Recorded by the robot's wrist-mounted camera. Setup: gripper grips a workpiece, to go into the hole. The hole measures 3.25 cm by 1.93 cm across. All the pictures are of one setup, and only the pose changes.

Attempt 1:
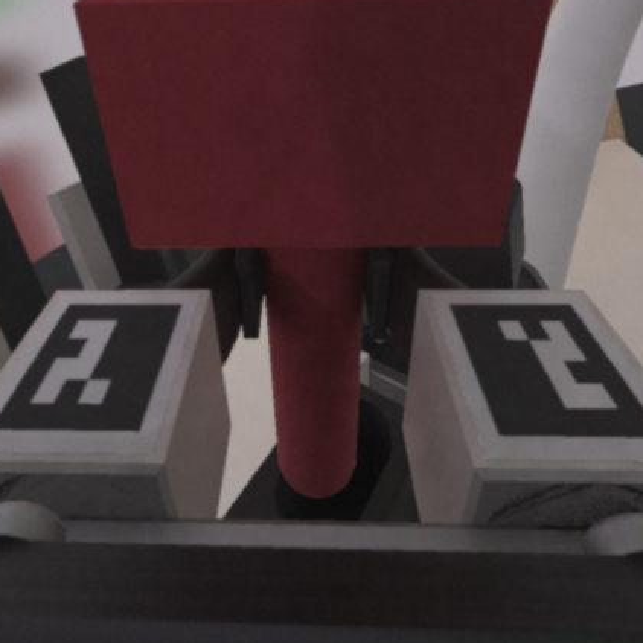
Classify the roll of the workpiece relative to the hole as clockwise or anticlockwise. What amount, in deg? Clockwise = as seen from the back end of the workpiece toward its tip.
anticlockwise, 36°
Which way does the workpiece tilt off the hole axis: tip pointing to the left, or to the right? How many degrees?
left, 6°
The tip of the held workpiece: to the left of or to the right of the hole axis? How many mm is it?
left, 2.5 mm

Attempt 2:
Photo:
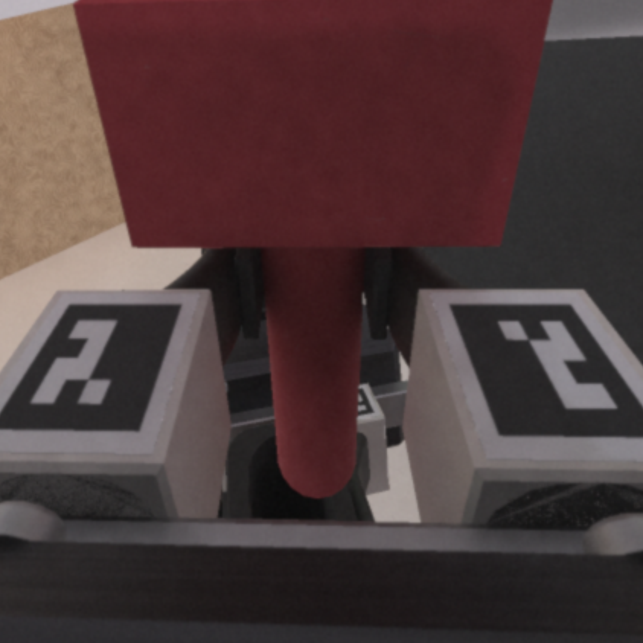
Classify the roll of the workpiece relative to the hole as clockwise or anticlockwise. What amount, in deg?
clockwise, 12°
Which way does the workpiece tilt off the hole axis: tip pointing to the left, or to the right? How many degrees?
0°
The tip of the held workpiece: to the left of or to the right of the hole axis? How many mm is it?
right, 6.5 mm
